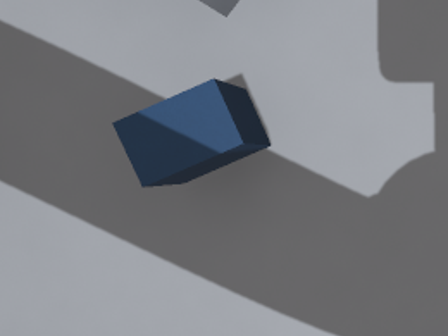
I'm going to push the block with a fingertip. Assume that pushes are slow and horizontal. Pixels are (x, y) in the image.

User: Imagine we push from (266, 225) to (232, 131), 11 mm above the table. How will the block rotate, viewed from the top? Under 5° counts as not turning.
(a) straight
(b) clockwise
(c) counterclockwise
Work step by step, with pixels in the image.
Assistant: In the image, it goes mostly up.
The center of mass is at (197, 135). Projected to the push's height, it's at (203, 135).
The push's line passes right of the center of mass.
Pushing up, right of the center of mass, turns it counterclockwise.
Answer: c
